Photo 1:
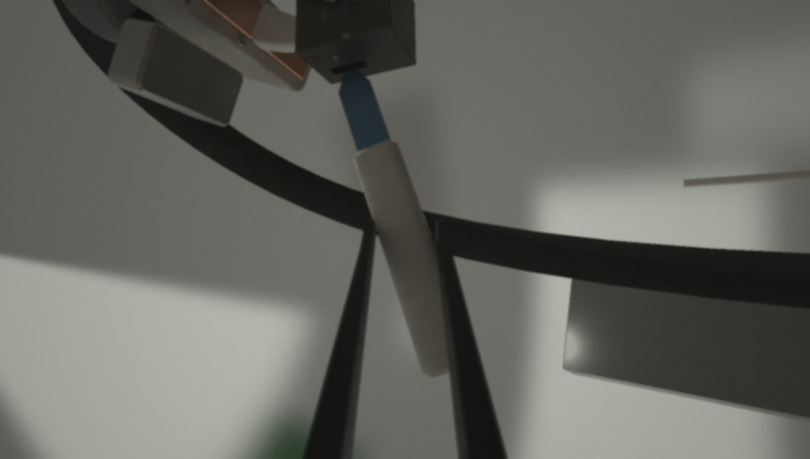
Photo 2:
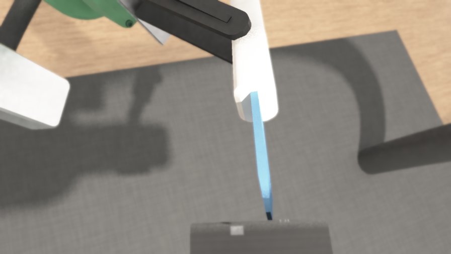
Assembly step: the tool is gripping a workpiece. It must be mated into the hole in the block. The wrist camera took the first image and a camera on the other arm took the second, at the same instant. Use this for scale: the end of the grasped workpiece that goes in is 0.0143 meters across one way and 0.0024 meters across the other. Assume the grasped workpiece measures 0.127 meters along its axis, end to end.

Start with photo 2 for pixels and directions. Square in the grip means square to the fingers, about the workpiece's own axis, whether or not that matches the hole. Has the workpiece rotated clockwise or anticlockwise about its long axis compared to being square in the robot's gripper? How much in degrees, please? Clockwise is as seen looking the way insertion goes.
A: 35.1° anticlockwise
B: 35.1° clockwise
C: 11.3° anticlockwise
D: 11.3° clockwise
C
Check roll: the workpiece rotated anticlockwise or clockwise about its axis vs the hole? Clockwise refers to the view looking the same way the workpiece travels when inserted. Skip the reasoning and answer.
clockwise
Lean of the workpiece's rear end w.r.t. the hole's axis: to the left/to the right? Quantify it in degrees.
1.2° left
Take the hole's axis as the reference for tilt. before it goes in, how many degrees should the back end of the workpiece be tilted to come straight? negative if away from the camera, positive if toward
+18.2°
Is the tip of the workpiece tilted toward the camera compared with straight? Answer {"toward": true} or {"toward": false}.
{"toward": true}
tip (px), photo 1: [349, 72]
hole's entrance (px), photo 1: [349, 67]
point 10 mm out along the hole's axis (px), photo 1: [349, 89]
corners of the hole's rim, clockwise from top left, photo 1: [329, 69], [364, 60], [369, 66], [335, 74]
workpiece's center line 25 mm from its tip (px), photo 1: [366, 122]
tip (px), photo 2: [269, 216]
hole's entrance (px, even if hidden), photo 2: [269, 224]
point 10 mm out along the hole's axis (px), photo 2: [265, 183]
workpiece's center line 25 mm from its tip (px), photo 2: [260, 137]
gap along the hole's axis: 1.9 mm
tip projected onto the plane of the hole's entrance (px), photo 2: [269, 224]
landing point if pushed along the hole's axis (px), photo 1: [349, 68]
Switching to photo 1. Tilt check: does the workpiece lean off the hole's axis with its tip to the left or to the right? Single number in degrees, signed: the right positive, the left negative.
-16.4
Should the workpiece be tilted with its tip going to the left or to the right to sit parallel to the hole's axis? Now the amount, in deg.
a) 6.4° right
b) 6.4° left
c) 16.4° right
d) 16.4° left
c
